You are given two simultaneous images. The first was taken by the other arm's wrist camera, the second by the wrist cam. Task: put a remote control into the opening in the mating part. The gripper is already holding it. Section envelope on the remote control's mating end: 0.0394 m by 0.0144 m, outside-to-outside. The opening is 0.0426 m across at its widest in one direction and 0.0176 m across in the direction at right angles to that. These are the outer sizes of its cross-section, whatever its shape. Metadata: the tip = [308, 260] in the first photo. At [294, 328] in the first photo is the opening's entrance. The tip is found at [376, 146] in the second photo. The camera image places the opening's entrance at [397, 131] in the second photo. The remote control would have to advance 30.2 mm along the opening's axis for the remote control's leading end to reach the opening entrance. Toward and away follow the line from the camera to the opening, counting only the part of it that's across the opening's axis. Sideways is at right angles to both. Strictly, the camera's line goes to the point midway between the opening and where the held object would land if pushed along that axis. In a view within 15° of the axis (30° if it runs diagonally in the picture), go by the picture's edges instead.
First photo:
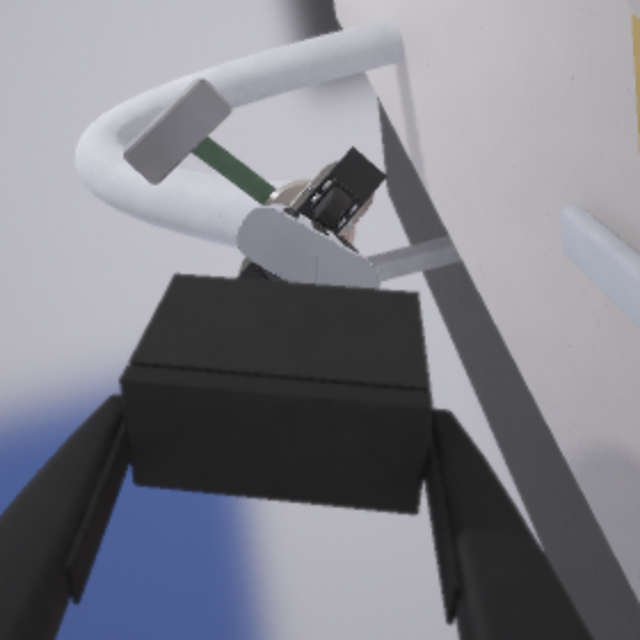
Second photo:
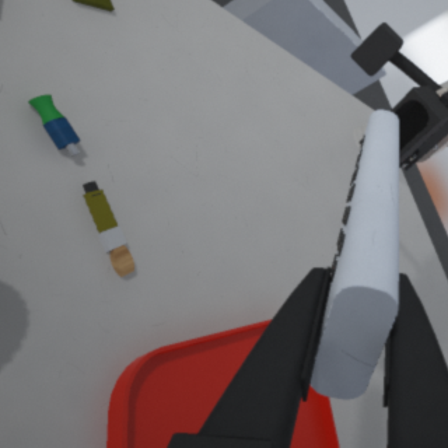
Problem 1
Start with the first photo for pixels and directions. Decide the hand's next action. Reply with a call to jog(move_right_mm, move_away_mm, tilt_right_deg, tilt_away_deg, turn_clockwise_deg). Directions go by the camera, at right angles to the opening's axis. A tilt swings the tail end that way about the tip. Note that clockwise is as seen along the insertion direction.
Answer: jog(-0.5, -3.6, 1, -29, 26)
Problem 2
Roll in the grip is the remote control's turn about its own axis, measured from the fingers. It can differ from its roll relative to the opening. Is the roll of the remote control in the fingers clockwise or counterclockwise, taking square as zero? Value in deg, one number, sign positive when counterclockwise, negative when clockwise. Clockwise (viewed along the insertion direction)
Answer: -12
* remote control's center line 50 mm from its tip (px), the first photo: [307, 245]
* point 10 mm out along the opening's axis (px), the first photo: [299, 298]
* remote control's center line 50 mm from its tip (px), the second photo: [367, 214]
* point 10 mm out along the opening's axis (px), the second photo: [389, 134]
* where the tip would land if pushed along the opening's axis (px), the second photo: [401, 136]
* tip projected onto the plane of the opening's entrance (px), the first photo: [294, 342]
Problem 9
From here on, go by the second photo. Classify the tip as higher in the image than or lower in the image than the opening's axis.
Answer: lower
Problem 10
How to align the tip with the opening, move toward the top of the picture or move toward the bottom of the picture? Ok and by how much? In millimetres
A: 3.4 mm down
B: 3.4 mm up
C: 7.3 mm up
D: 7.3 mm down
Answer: B
